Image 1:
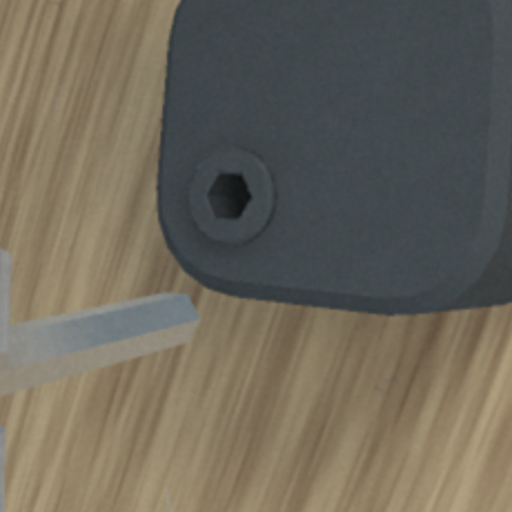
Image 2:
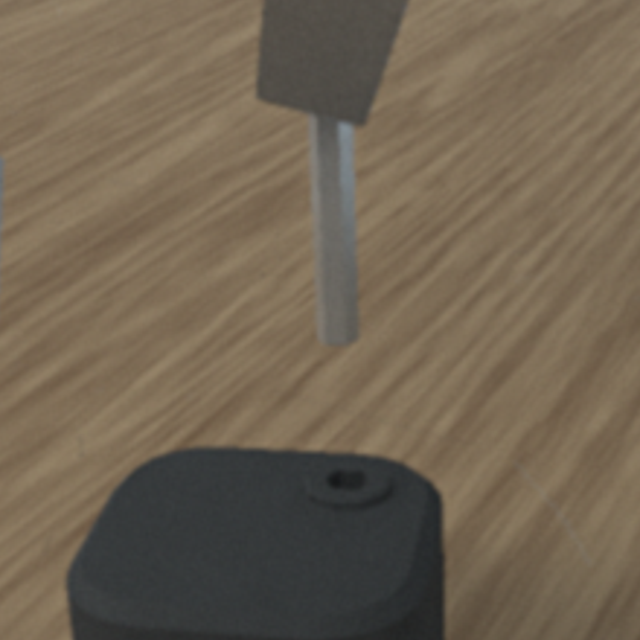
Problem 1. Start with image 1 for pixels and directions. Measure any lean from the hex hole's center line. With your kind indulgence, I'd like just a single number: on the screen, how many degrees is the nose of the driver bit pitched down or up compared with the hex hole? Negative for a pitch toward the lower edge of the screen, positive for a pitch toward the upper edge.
+6°

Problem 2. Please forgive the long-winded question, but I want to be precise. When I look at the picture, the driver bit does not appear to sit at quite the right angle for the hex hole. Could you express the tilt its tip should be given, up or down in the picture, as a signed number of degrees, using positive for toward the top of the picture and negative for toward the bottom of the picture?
-6°

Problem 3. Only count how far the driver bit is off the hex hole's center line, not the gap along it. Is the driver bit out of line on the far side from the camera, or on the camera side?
On the camera side, 2.0 mm.

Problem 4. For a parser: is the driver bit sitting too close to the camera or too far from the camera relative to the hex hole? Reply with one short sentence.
It is too close to the camera.

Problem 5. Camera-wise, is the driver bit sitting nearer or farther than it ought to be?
nearer

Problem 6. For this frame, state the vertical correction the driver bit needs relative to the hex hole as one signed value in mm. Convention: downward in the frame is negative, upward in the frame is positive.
+11.4 mm

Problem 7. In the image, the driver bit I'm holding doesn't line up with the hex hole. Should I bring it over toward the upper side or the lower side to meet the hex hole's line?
upper
